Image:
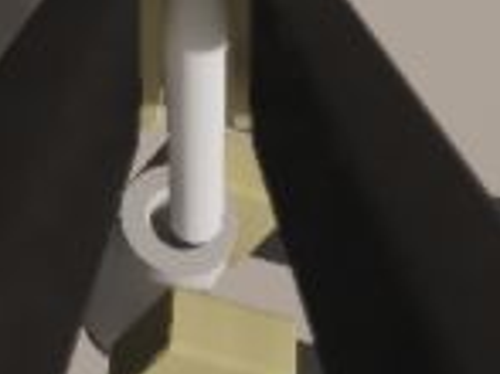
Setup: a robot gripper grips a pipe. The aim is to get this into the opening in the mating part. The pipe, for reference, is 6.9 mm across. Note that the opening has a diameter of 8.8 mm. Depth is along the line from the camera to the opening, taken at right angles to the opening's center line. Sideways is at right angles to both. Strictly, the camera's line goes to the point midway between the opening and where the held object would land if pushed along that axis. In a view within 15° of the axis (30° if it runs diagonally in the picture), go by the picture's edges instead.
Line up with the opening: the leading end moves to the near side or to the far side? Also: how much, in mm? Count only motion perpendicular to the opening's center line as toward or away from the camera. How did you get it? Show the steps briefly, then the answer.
Leading end at (195, 219), opening at (180, 219)
Gap along the axis ≈ 10.6 mm
Pushed straight in, it lands at (176, 256)
Its miss has a component of 34.8 px to the near side
Scale that way ≈ 6.4 px/mm
Offset = 34.8 / 6.4 = 5.4 mm
So: 5.4 mm to the far side
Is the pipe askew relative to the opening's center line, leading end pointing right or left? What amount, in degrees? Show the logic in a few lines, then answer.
Leading end at (195, 219)
30 mm back along its center line: (195, 72)
If it were straight, that would be at (257, 97)
The difference has a component of 66.7 px left
At about 8.54 px/mm, that's 66.7 / 8.54 = 7.8 mm
Its tail end leans asin(7.8 / 30) = 15° that way, so its leading end points right
So: 15° right
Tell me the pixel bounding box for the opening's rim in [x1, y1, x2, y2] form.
[149, 190, 210, 248]
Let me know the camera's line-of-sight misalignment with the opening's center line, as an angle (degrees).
31
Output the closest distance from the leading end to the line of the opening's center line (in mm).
5.8
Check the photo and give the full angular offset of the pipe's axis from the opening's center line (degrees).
15
